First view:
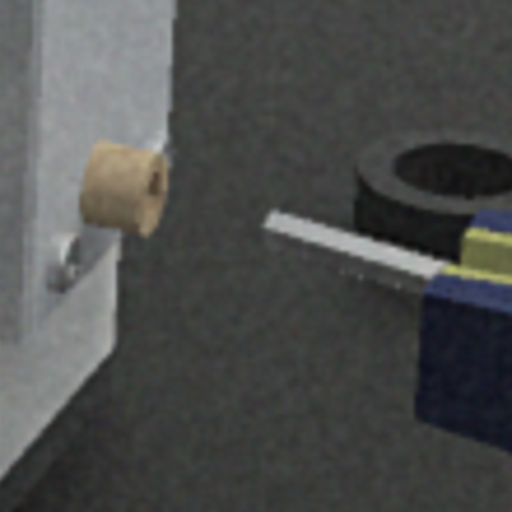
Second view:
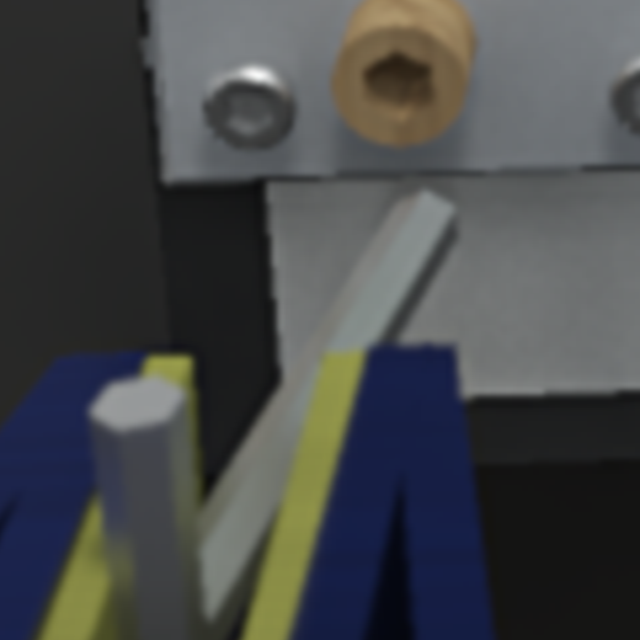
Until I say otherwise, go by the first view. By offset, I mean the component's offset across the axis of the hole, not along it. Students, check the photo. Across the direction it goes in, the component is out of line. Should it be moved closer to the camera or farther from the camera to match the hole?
Closer
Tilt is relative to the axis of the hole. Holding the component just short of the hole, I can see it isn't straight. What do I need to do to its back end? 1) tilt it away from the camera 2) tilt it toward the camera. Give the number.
1
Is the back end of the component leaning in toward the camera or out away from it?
toward
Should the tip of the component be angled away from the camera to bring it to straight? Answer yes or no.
no
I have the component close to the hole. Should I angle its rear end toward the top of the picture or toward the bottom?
Top
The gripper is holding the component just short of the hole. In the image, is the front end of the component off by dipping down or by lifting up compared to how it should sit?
up
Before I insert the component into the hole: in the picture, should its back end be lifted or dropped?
Lifted
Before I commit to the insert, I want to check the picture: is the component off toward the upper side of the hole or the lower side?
It's off toward the lower side in the picture.
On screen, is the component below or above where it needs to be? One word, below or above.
below
